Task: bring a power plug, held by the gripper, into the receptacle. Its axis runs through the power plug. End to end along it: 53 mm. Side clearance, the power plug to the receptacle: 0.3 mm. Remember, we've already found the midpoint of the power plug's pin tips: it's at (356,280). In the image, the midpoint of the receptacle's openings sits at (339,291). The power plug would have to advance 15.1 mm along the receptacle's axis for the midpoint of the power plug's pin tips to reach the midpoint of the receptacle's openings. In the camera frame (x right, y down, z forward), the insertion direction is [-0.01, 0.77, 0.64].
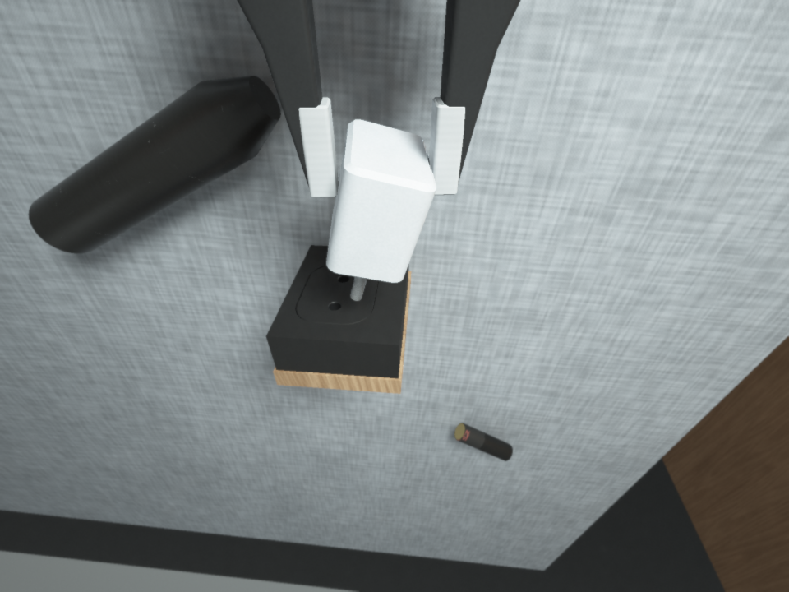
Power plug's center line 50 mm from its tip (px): (388,158)
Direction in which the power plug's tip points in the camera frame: [-0.27, 0.70, 0.66]
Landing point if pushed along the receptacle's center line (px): (358,309)
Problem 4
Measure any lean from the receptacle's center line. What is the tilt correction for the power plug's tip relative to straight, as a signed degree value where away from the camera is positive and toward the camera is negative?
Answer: -6°
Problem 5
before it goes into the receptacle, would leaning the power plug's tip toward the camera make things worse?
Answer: no
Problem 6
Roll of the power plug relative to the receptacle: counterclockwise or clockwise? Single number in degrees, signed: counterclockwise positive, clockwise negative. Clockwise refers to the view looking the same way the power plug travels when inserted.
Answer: 8
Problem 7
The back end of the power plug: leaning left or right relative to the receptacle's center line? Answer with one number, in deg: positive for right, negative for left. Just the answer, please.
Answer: 14
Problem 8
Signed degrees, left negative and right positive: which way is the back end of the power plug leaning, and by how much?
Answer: +14°
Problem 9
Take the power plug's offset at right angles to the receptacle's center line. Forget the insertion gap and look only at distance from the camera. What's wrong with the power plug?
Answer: Too close to the camera.
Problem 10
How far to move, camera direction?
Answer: 13.1 mm away from the camera.
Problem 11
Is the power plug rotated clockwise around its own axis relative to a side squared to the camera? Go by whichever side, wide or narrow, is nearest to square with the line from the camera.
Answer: No
